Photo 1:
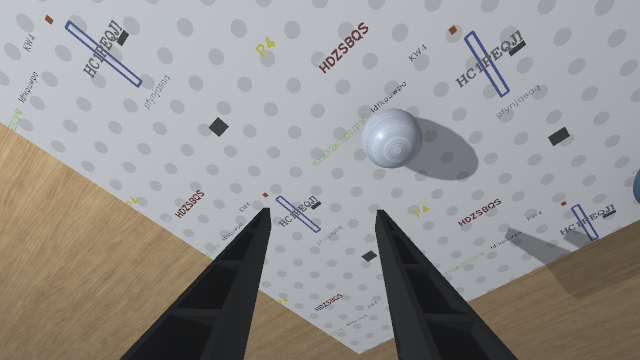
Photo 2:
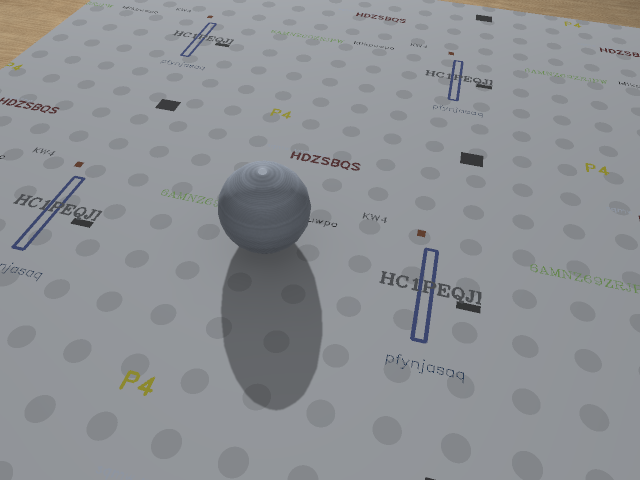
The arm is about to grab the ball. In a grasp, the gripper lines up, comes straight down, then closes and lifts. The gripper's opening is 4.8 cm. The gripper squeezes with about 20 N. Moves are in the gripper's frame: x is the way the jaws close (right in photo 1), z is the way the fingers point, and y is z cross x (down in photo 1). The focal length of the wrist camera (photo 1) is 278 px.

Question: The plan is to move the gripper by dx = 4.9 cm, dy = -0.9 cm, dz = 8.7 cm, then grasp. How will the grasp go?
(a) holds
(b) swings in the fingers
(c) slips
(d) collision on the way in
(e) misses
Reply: a
